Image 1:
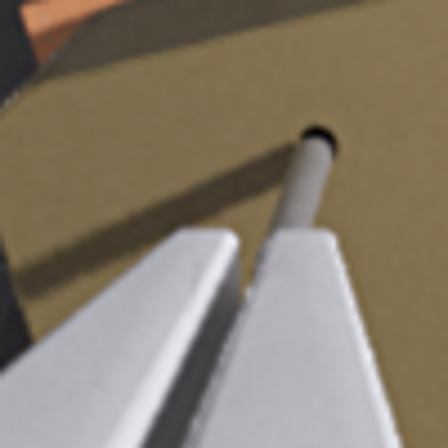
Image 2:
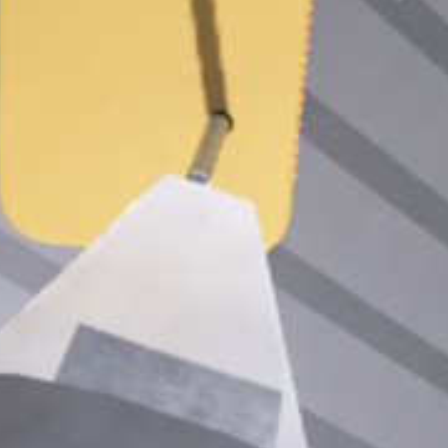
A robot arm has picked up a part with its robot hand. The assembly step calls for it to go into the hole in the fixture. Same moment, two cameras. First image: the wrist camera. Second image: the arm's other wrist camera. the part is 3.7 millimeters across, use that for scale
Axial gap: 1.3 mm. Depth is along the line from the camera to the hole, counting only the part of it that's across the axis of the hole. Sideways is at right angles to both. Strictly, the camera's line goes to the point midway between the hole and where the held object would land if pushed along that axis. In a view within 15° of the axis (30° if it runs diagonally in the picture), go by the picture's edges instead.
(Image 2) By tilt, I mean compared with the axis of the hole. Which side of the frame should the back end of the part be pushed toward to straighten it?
Right

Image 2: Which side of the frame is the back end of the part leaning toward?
Left

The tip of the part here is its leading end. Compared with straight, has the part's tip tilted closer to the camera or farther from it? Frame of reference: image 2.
Farther from the camera.
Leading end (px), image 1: [313, 154]
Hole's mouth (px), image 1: [315, 146]
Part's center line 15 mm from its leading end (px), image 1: [293, 214]
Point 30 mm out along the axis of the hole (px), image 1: [278, 244]
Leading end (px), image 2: [217, 124]
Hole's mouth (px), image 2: [220, 122]
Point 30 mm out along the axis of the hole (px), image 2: [211, 205]
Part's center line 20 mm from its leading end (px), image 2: [201, 171]
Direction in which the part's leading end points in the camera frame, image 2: [0.00, -0.28, 0.96]
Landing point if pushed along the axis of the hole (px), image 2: [218, 121]
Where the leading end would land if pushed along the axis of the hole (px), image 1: [314, 151]
